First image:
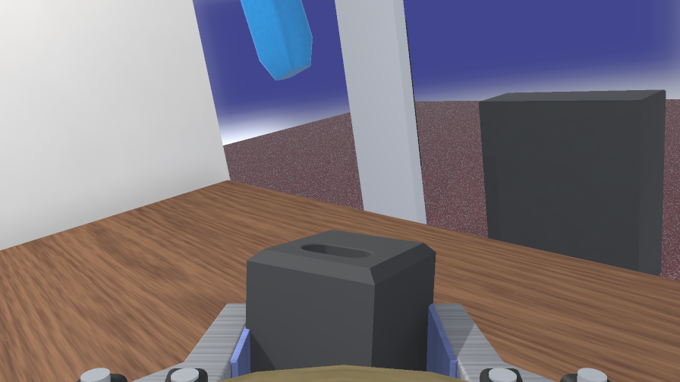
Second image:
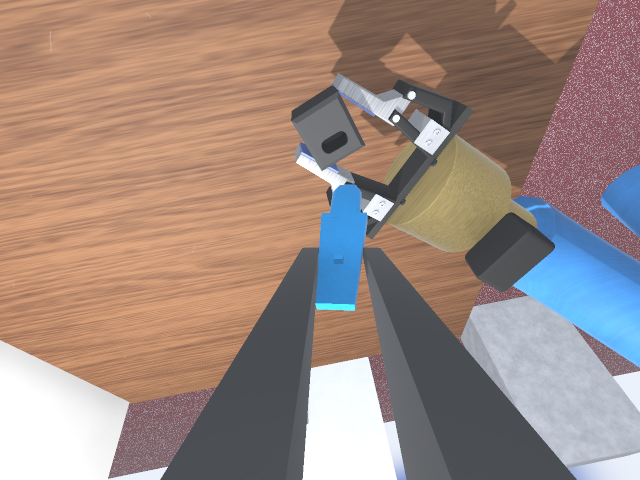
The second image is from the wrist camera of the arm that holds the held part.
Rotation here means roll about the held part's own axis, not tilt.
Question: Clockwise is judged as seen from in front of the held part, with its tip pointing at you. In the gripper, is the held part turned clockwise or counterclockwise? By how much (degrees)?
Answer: 6.5° clockwise
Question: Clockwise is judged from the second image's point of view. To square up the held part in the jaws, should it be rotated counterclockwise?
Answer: no
